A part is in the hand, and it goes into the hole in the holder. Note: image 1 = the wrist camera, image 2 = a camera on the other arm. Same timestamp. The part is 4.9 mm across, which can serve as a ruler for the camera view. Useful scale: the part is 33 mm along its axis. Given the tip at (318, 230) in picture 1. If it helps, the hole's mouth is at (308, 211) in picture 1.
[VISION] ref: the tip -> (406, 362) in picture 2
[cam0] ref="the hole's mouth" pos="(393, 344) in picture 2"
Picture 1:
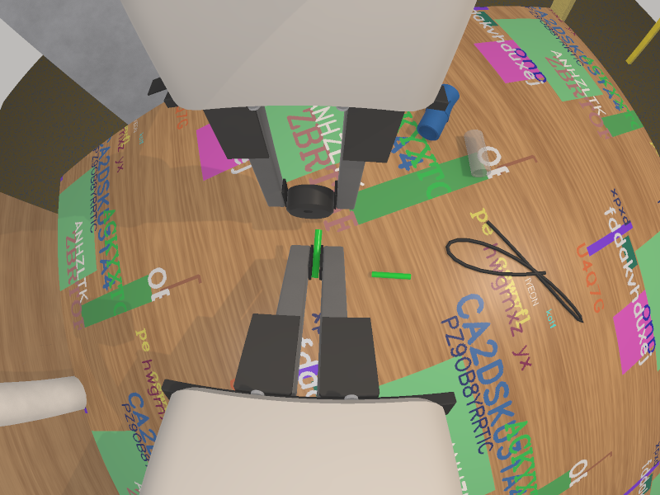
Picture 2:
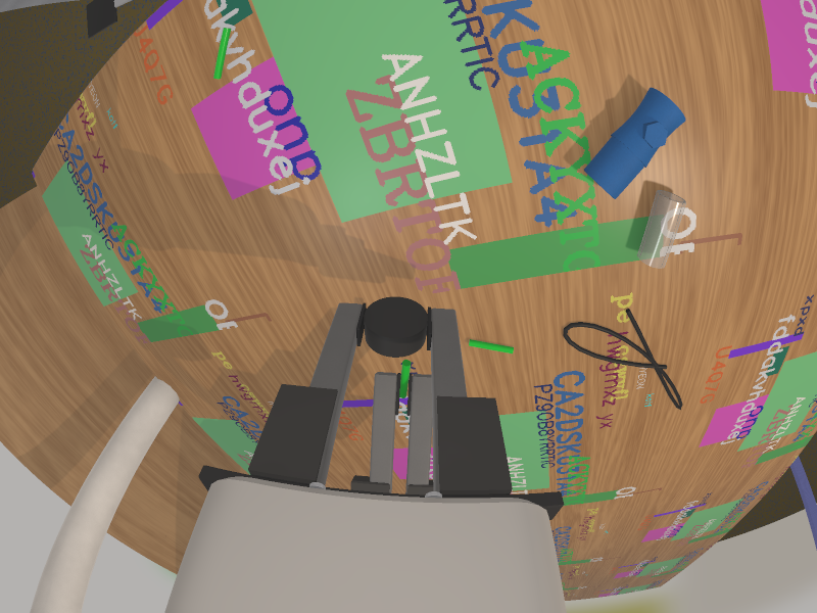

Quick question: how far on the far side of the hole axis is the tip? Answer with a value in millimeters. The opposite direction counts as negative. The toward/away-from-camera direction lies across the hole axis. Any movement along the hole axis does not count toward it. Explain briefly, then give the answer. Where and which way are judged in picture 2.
Picture 2: tip at (406, 362), hole at (393, 344)
Picture 1: tip at (318, 230), hole at (308, 211)
Let g be the gap along the axis, d the offset away from picture 2's camera, and s the offset to the right in picture 2
s ≈ 8.0 mm
In picture 2 it looks 10.4 mm out along the axis: 0.71 g - 0.71 d + 0.02 s = 10.4
In picture 1 it looks 12.1 mm out along the axis: 0.96 g + 0.27 d - 0.01 s = 12.1
Solving: g = 13.1 mm, d = -1.4 mm
Final answer: -1.4
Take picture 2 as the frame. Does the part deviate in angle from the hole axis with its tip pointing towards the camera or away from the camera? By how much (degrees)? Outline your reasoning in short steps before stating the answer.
Tip at (406, 362)
30 mm back along its center line: (403, 392)
If it were straight, that would be at (404, 394)
The difference has a component of 1.4 px away from the camera
At about 1.25 px/mm, that's 1.4 / 1.25 = 1.1 mm
Its back end leans asin(1.1 / 30) = 2° that way, so its tip points towards the camera
Final answer: 2° towards
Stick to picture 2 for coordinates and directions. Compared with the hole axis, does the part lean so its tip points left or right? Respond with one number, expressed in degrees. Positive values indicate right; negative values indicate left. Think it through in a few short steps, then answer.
Tip at (406, 362)
30 mm back along its center line: (403, 392)
If it were straight, that would be at (404, 394)
The difference has a component of 1.6 px left
At about 1.58 px/mm, that's 1.6 / 1.58 = 1.0 mm
Its back end leans asin(1.0 / 30) = 2° that way, so its tip points right
Final answer: 2
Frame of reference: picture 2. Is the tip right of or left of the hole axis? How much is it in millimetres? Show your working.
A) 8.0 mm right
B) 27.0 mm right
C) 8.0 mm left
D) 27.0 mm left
Tip at (406, 362), hole at (393, 344)
Gap along the axis ≈ 13.1 mm
Pushed straight in, it lands at (407, 346)
Its miss has a component of 14.6 px right
Scale that way ≈ 1.82 px/mm
Offset = 14.6 / 1.82 = 8.0 mm
Final answer: A
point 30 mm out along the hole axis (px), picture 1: (305, 254)
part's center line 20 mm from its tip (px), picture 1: (316, 259)
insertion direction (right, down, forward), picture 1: [0.04, -0.99, 0.16]
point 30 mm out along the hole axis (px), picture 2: (392, 379)
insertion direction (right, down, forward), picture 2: [0.04, -0.78, -0.63]
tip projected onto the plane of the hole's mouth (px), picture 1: (319, 211)
